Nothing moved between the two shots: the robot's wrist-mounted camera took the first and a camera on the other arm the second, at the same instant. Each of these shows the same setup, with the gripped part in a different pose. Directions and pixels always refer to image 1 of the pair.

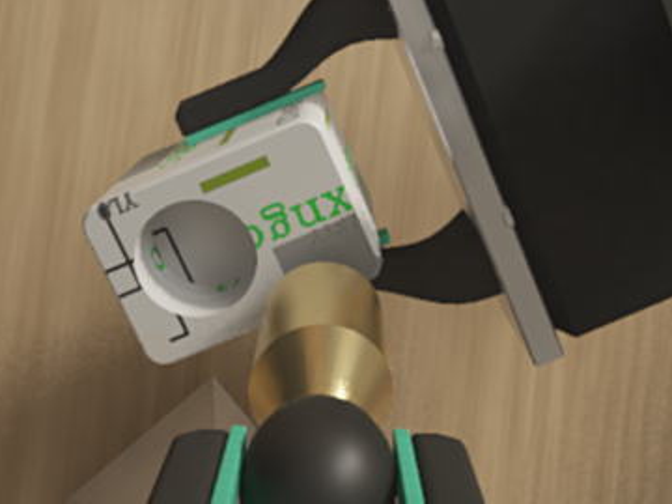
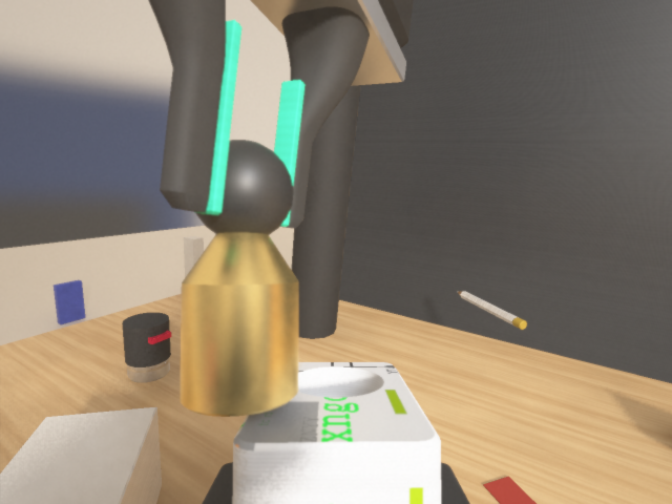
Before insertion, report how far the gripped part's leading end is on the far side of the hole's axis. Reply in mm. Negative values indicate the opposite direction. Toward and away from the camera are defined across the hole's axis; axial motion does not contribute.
3.7

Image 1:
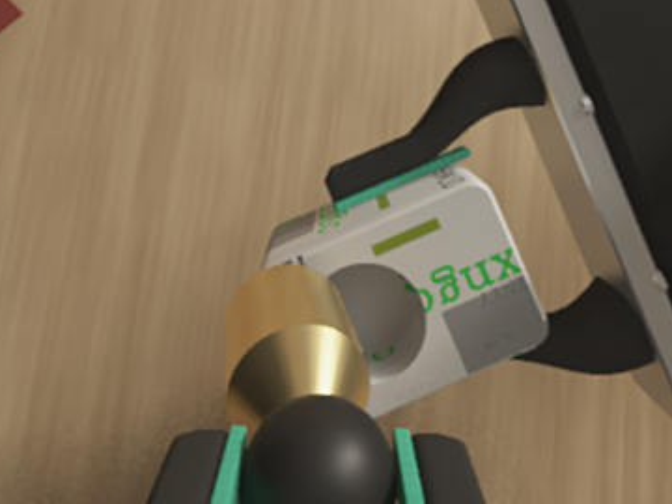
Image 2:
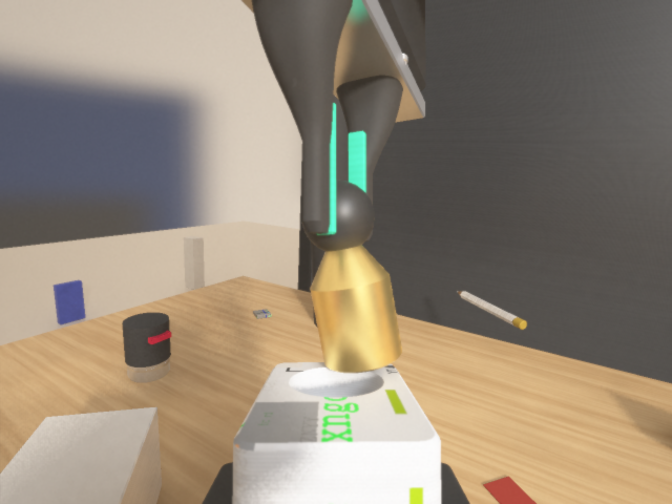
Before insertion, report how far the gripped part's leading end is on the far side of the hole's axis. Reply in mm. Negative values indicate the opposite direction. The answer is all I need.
-1.3
